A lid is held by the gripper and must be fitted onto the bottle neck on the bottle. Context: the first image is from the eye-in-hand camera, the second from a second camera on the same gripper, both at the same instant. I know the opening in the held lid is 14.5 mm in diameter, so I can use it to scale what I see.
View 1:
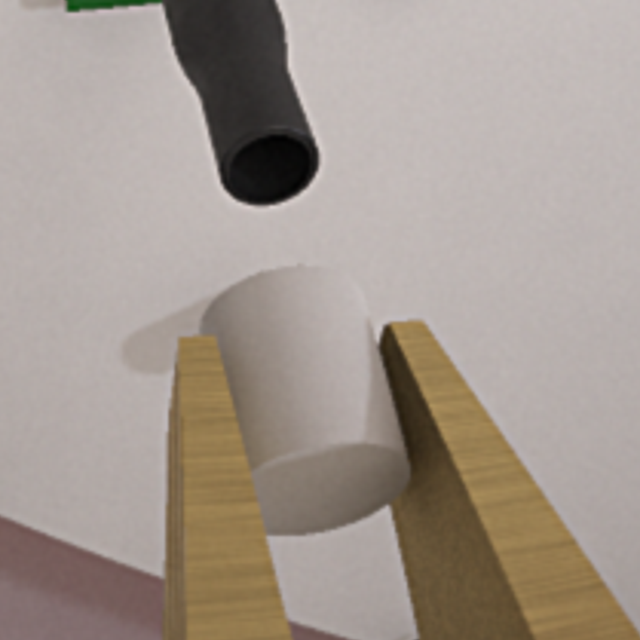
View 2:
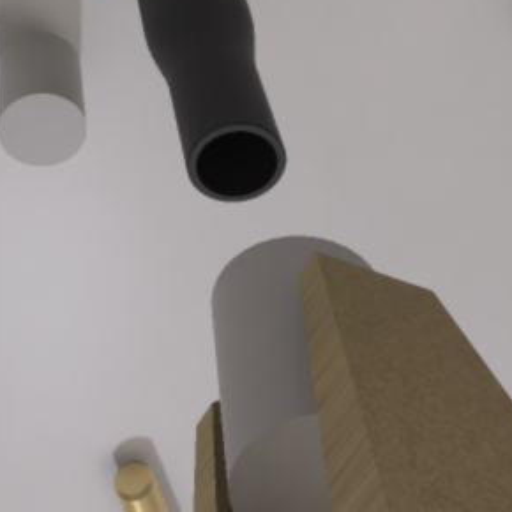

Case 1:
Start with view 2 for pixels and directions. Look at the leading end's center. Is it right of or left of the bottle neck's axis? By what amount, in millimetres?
right, 2.3 mm
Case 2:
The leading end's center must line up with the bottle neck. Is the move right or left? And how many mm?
left, 2.3 mm
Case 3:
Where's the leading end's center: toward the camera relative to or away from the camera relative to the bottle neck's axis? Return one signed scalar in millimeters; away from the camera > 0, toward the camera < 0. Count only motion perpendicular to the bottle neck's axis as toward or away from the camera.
-3.0
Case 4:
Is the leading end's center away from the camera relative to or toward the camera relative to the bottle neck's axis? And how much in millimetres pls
toward, 3.0 mm
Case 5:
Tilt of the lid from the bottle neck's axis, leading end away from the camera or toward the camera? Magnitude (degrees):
away, 4.3 degrees
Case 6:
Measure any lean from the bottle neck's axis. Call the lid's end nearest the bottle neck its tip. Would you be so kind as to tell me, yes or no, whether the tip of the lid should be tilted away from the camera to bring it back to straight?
No
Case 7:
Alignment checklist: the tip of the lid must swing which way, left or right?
left
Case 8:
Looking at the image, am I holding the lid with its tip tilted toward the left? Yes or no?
No
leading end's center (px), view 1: x=282, y=318
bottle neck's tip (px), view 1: x=270, y=168
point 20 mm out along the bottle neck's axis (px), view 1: x=301, y=269
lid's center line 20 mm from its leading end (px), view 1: x=312, y=464
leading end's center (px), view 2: x=296, y=303
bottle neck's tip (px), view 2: x=236, y=164
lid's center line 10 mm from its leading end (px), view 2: x=310, y=374
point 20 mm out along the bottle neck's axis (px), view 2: x=268, y=275
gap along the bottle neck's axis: 27.8 mm
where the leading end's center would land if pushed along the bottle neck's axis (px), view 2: x=248, y=143
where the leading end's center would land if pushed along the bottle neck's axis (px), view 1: x=242, y=170
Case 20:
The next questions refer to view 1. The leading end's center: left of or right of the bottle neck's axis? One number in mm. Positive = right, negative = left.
-3.7
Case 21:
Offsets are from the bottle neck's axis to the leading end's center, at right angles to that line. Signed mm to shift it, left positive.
-3.7 mm
